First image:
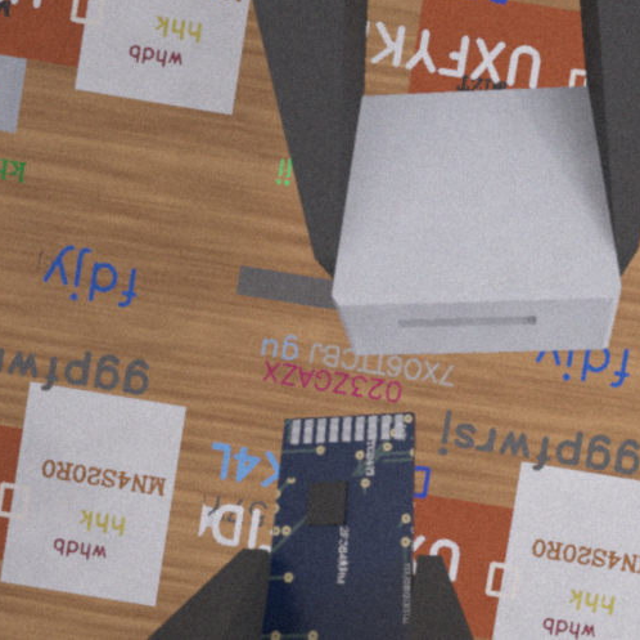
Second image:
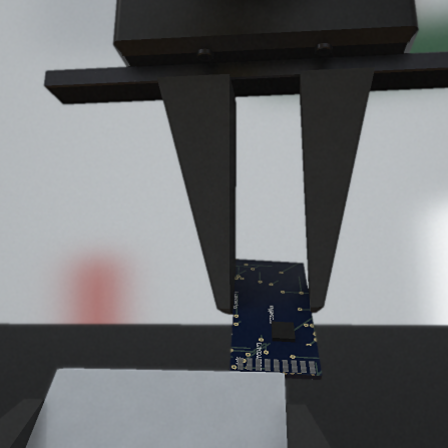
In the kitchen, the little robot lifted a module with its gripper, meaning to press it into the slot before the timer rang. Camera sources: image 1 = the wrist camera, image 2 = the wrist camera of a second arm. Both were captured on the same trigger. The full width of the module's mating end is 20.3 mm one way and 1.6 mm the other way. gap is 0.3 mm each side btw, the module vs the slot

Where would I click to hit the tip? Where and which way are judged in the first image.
[350, 416]
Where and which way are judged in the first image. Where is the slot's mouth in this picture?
[467, 322]
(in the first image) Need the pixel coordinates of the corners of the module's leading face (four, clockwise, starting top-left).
[284, 418], [414, 411], [415, 414], [288, 421]
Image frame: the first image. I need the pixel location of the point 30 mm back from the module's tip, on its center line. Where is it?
[336, 638]
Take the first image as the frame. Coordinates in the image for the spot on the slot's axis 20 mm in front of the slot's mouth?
[466, 449]
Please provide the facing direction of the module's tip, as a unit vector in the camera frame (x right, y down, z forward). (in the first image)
[-0.02, -0.88, 0.47]
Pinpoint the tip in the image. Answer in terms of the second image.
[275, 375]
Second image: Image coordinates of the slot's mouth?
[181, 388]
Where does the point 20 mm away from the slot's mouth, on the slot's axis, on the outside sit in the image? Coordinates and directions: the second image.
[194, 309]
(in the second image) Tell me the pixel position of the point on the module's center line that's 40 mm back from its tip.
[270, 272]
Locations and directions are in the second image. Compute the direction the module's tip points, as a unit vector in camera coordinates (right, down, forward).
[0.01, 0.38, -0.93]
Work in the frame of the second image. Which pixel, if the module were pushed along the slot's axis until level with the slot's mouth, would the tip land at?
[276, 420]
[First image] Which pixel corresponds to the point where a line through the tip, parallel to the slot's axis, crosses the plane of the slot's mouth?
[357, 357]
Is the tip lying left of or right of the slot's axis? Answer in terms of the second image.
right
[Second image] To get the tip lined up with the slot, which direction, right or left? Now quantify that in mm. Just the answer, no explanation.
left, 19.0 mm
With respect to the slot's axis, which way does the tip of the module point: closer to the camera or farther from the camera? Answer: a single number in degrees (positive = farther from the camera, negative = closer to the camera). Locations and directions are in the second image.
-9.0
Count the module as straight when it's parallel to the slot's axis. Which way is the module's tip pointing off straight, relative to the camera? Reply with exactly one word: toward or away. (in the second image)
toward
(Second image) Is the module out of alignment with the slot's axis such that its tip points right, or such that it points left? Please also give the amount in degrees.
right, 0.5 degrees
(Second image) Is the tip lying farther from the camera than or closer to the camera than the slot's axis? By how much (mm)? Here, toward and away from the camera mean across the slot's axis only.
farther, 8.7 mm
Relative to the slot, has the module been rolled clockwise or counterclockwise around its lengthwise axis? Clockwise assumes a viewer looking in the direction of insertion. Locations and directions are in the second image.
counterclockwise
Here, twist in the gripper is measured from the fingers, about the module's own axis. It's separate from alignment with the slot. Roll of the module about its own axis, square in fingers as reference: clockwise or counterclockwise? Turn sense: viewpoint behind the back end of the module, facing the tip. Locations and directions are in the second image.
counterclockwise
